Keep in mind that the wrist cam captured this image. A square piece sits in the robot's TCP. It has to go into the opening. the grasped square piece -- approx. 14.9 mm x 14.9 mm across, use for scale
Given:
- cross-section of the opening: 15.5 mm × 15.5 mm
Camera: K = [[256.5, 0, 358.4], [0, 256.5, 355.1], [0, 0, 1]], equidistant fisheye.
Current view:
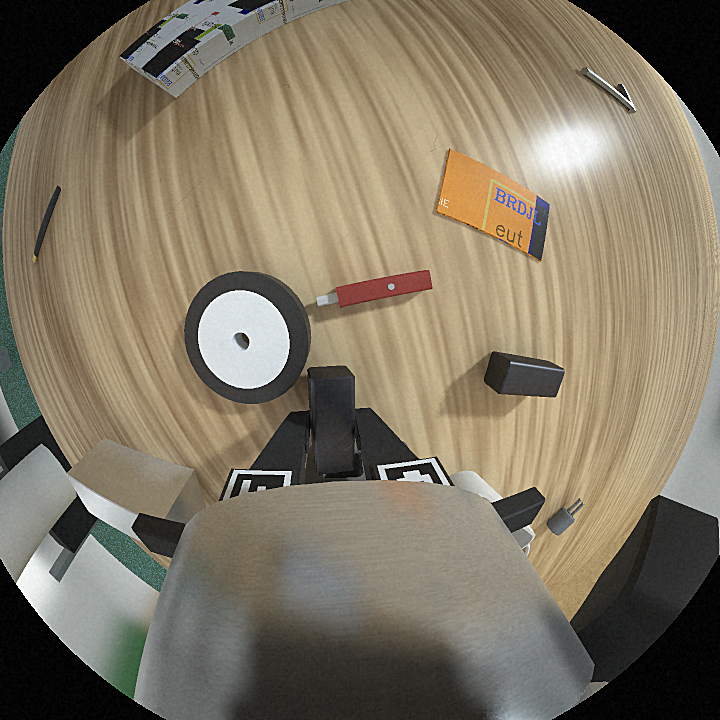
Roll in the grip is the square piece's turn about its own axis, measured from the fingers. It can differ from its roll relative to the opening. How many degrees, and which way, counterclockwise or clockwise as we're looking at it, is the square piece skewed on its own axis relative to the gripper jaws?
7 degrees counterclockwise
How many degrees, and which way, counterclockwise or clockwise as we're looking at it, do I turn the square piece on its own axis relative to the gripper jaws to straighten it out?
7 degrees clockwise
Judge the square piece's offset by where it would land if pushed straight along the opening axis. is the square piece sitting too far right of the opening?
no
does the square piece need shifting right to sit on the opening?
yes
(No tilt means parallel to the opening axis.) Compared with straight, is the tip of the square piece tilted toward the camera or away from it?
The tip is tilted 4° toward the camera.
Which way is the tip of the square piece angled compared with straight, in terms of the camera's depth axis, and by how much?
Toward the camera, 4°
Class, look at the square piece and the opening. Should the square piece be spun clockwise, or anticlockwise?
clockwise
